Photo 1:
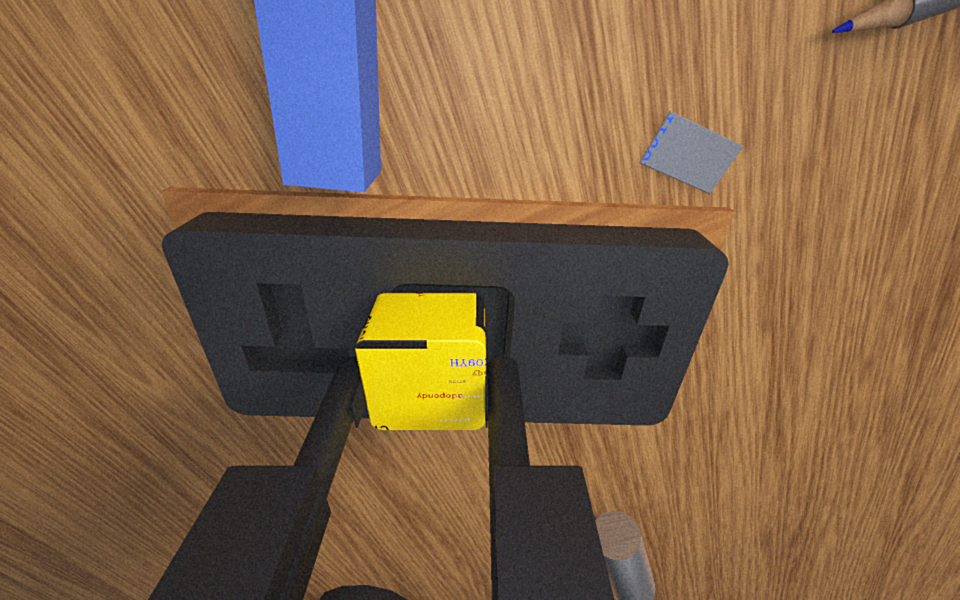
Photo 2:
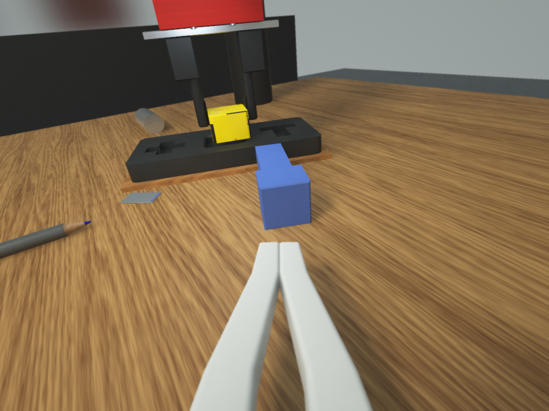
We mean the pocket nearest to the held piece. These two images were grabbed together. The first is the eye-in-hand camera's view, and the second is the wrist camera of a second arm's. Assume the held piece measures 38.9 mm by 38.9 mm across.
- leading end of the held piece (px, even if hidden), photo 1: (432, 337)
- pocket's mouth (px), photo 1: (452, 336)
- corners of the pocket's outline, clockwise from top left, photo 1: (394, 287), (510, 291), (502, 377), (402, 374)
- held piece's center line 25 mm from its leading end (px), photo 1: (424, 384)
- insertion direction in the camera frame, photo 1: [0.00, -0.53, 0.85]
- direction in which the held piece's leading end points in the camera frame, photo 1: [0.00, -0.53, 0.85]
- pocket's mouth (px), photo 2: (224, 138)
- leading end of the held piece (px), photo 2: (231, 135)
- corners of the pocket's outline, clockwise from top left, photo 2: (205, 136), (241, 130), (245, 141), (205, 147)
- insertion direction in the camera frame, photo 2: [0.08, 0.86, 0.51]
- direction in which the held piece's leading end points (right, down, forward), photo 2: [0.08, 0.86, 0.51]
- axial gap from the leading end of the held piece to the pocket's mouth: 2.3 mm
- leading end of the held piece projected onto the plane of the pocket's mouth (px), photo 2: (231, 137)
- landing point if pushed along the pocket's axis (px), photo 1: (433, 333)

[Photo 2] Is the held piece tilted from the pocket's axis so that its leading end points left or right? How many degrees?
0 deg

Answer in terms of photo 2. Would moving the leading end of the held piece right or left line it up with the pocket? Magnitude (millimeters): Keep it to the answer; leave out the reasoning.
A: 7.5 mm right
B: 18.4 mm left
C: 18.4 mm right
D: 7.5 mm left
D

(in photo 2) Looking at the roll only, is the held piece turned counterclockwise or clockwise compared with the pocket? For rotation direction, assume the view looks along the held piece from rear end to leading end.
counterclockwise
